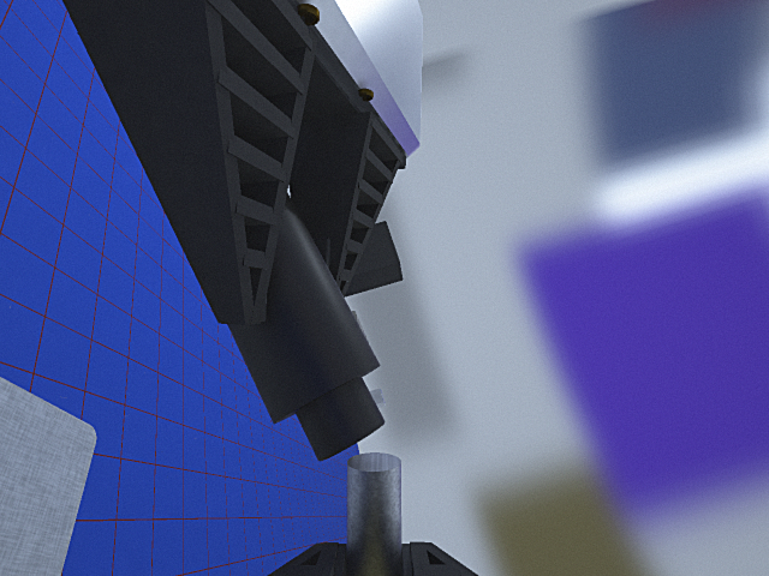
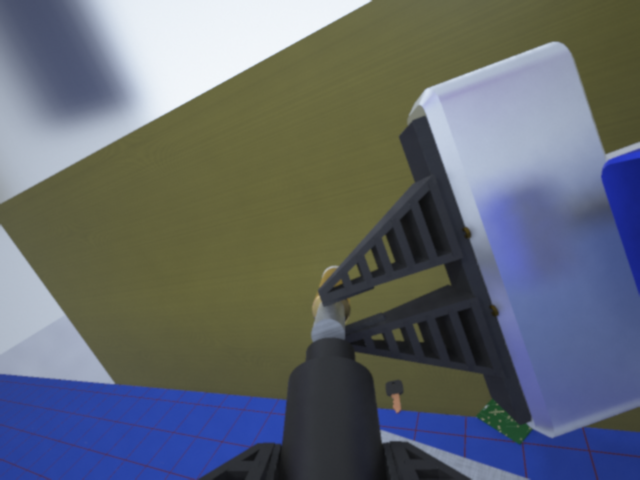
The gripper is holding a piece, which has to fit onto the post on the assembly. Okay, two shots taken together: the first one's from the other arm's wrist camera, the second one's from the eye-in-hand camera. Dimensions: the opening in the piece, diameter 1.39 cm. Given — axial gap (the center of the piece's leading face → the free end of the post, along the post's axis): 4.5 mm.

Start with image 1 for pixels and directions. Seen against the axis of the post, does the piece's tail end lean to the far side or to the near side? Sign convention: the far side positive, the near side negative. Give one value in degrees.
10
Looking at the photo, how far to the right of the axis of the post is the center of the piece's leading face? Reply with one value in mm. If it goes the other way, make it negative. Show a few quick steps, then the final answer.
Leading end at (352, 441), post at (374, 461)
Gap along the axis ≈ 4.5 mm
Pushed straight on, it lands at (352, 460)
Its miss has a component of 21.5 px left
Scale that way ≈ 4.21 px/mm
Offset = 21.5 / 4.21 = 5.1 mm
So: -5.1
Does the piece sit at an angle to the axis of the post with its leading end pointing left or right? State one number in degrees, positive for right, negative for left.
28
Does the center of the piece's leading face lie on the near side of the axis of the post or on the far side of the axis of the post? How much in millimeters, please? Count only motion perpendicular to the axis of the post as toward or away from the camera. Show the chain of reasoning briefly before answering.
Image 1: leading end at (352, 441), post at (374, 461)
Image 2: leading end at (330, 353), post at (328, 335)
Let g be the gap along the axis, d the offset away from image 1's camera, and s the offset to the right in image 1
s ≈ -5.1 mm
In image 1 it looks 4.5 mm out along the axis: 0.95 g + 0.32 d + 0.01 s = 4.5
In image 2 it looks 1.7 mm across the axis (right is positive): -0.87 d - 0.5 s = 1.7
Solving: g = 4.5 mm, d = 1.0 mm
So: Far side, 1.0 mm
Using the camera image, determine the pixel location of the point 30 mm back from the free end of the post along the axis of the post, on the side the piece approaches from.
(374, 334)
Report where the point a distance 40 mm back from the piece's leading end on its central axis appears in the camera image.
(280, 297)
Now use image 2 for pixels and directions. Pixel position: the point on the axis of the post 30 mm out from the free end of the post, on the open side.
(323, 370)
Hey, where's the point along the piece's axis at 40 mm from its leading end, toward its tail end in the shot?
(332, 476)
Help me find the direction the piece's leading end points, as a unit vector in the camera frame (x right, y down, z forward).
[0.01, -0.55, 0.83]
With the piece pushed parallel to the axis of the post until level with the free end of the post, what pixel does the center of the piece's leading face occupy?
(330, 348)
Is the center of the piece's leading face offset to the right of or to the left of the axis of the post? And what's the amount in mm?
Right, 1.6 mm
